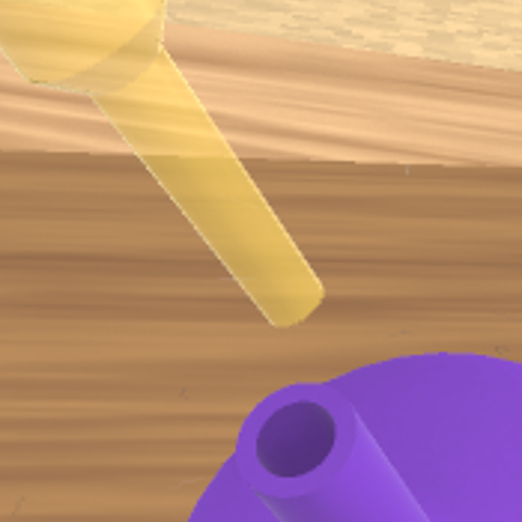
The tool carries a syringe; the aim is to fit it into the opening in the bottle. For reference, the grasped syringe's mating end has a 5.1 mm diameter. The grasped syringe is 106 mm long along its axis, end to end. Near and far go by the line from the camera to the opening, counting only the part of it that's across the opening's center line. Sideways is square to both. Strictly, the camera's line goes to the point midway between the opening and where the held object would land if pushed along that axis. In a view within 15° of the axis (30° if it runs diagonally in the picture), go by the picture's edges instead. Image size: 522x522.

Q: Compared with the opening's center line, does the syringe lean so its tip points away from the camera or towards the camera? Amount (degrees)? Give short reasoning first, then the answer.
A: Tip at (295,303)
20 mm back along its center line: (122,66)
If it were straight, that would be at (167,110)
The difference has a component of 75.9 px away from the camera
At about 11.96 px/mm, that's 75.9 / 11.96 = 6.3 mm
Its back end leans asin(6.3 / 20) = 18° that way, so its tip points towards the camera
Answer: towards, 18 degrees

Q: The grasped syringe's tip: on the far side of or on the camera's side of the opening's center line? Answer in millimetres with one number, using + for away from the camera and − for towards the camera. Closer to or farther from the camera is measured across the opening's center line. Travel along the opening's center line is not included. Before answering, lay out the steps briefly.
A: Tip at (295,303), opening at (295,439)
Gap along the axis ≈ 10.0 mm
Pushed straight in, it lands at (346,379)
Its miss has a component of 18.1 px away from the camera
Scale that way ≈ 11.78 px/mm
Offset = 18.1 / 11.78 = 1.5 mm
Answer: 1.5

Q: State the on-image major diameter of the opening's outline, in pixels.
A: 86 px

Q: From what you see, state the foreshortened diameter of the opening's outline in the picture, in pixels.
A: 69 px

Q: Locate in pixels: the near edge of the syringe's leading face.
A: (306,317)

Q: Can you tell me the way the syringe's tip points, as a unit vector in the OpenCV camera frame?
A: [0.46, 0.70, 0.55]

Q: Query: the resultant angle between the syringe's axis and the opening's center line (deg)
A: 19 degrees
